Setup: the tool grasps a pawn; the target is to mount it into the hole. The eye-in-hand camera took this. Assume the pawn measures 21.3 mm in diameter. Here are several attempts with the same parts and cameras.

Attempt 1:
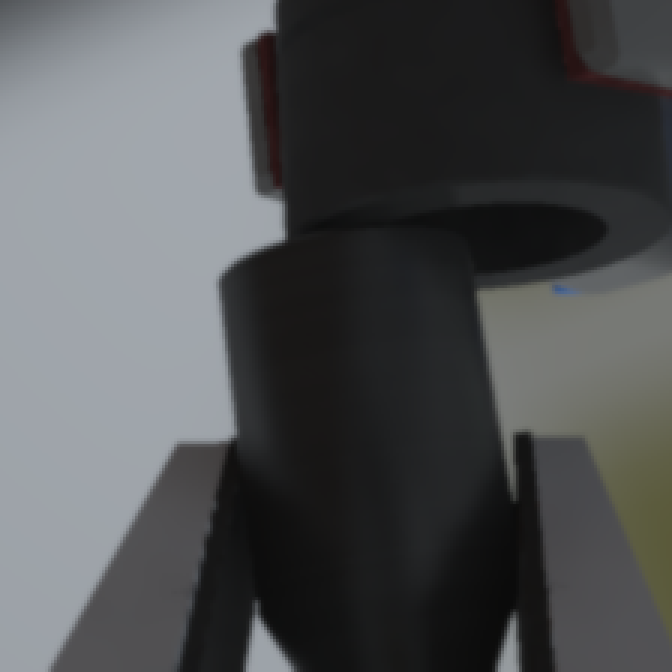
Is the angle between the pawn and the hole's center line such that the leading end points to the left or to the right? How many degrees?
Left, 5.0°
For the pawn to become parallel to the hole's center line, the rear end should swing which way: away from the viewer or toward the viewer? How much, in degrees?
Toward, 1.0°

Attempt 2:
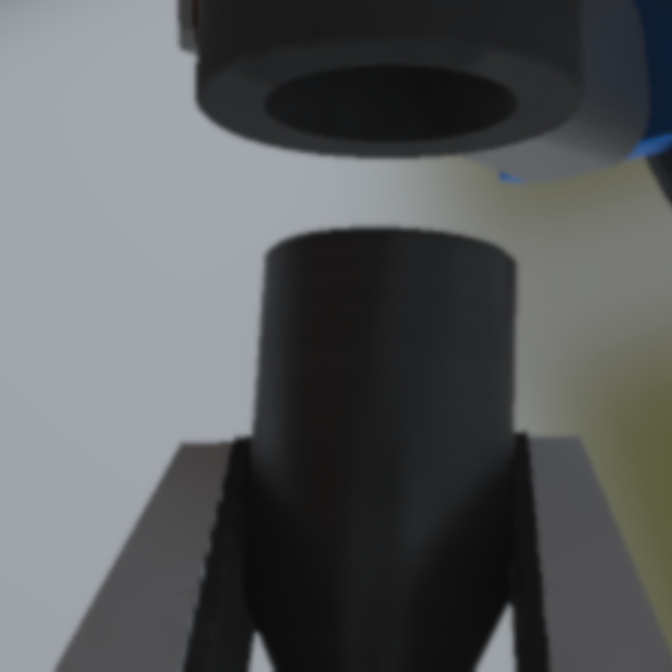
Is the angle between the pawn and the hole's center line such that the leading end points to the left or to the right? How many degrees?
Right, 2.5°
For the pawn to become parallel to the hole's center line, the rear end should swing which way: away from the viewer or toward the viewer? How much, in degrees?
Away, 0.5°

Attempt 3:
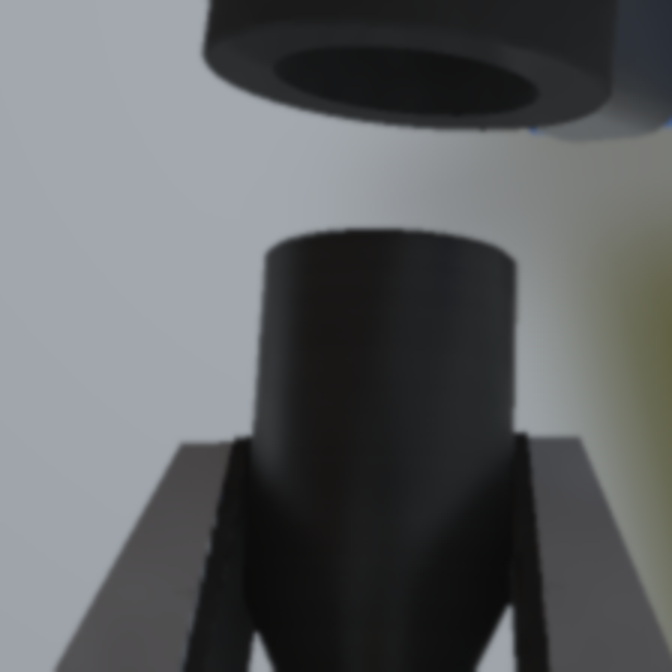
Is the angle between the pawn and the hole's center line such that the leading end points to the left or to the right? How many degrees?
Left, 3.3°
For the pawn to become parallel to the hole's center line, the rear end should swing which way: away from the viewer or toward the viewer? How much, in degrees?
Away, 4.3°

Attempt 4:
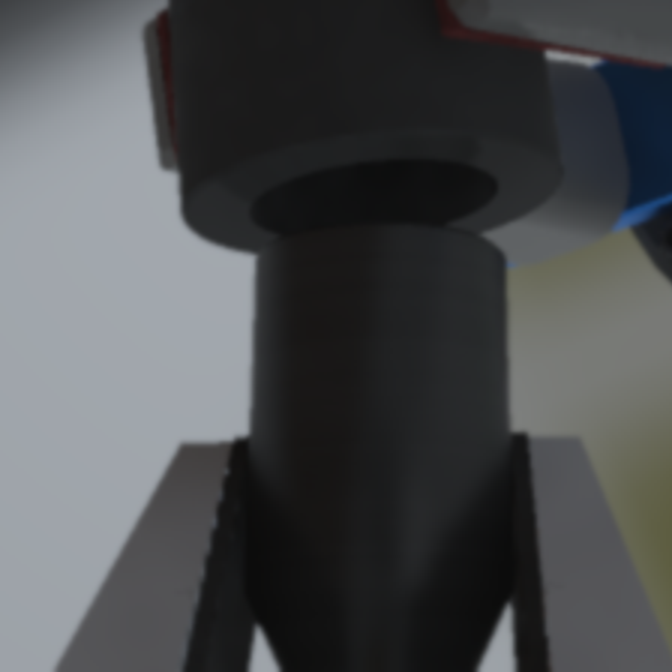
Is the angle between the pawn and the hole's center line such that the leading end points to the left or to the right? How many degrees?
Right, 6.0°
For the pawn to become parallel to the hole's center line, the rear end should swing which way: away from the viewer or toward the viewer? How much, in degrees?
Away, 0.1°

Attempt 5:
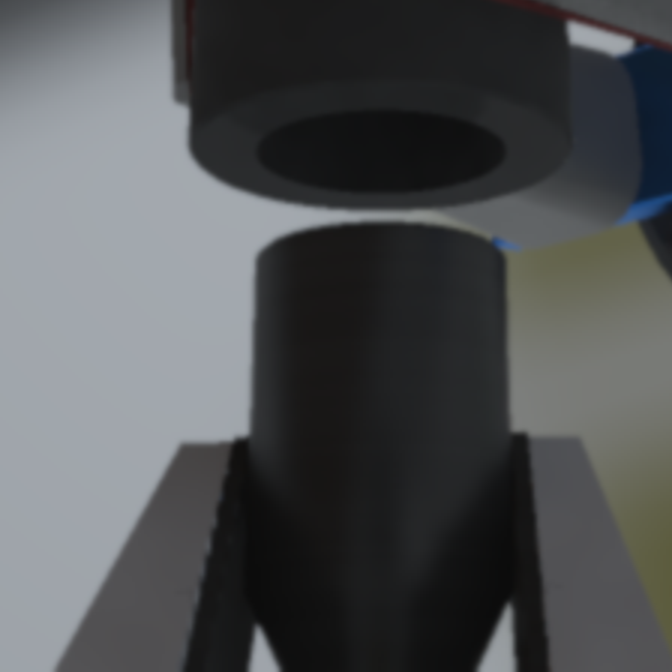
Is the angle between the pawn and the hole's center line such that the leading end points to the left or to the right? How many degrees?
0.0°
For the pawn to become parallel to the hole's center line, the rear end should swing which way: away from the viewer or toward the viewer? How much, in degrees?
0.0°

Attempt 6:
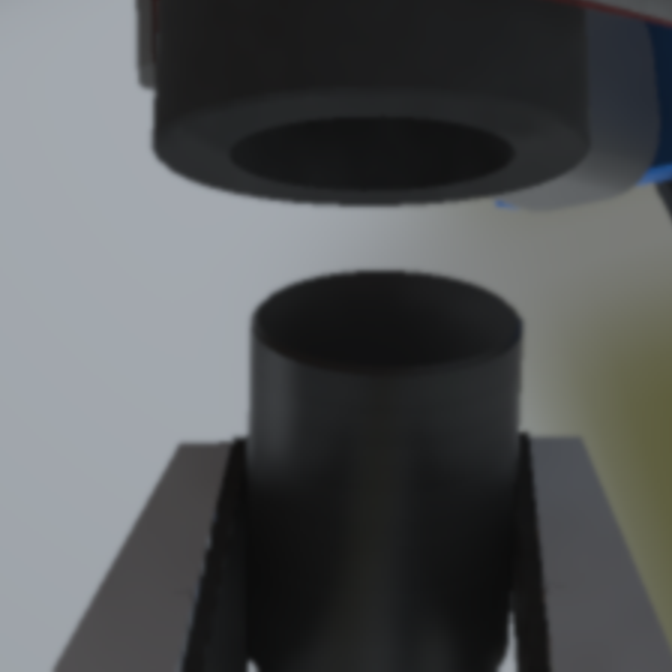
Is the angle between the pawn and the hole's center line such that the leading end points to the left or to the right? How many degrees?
Right, 1.6°
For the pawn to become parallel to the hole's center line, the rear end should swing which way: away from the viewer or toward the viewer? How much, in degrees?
Toward, 31.8°

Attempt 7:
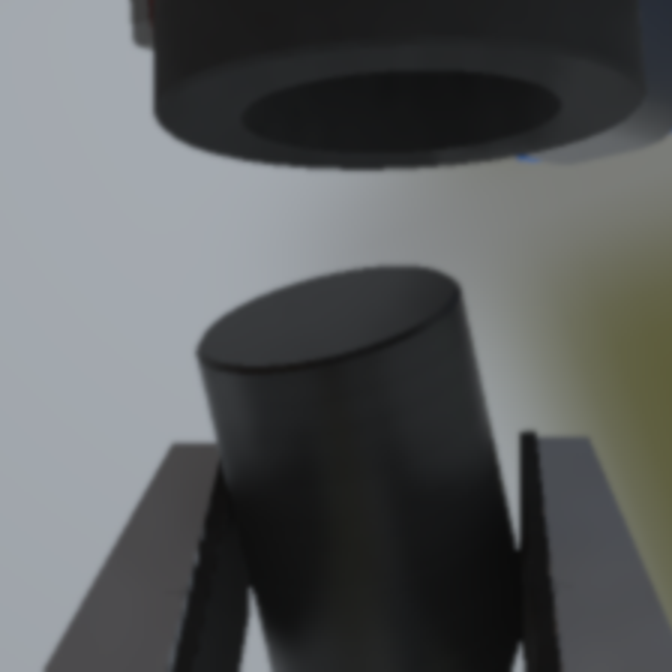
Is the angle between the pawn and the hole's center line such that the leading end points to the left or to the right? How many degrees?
Left, 10.3°
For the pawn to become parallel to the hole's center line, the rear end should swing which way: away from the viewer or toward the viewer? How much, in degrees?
Toward, 27.2°
